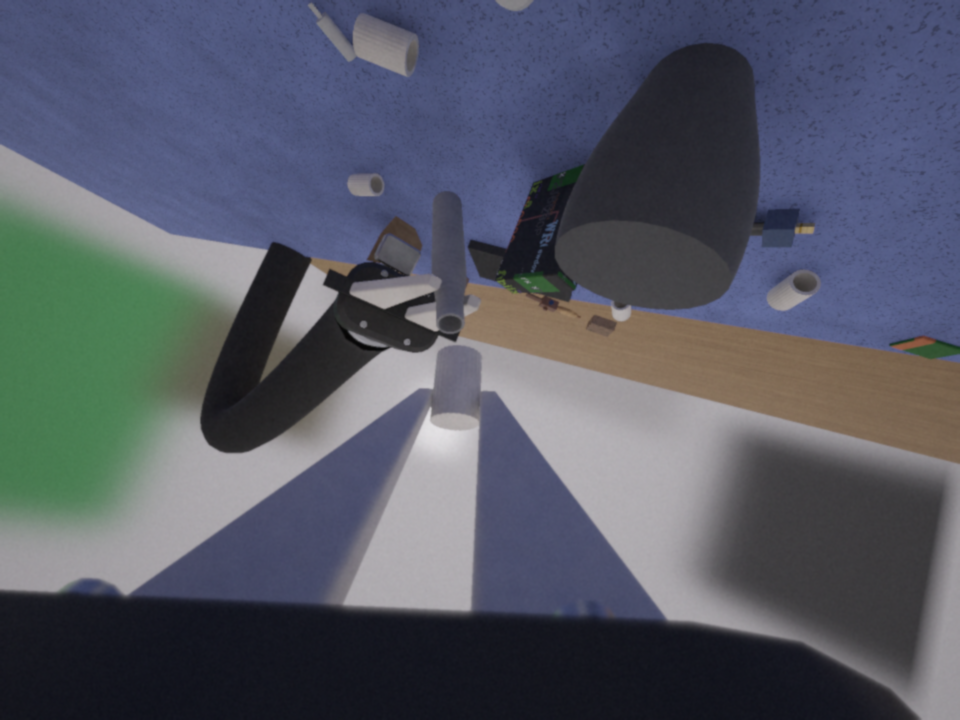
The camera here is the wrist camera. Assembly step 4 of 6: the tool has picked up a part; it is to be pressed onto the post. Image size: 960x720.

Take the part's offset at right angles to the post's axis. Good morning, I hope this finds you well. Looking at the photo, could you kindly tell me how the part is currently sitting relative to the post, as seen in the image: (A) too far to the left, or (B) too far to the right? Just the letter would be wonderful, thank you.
B

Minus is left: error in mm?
3.4 mm

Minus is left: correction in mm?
-3.4 mm

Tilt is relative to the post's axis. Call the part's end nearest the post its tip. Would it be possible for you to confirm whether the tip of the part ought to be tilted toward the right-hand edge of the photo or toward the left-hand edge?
It ought to be tilted toward the left-hand edge.

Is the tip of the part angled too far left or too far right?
Too far right

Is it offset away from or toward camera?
Away

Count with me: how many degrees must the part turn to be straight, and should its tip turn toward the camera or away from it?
9.4 degrees, away from the camera.

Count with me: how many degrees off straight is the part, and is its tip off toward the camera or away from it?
9.4 degrees, toward the camera.
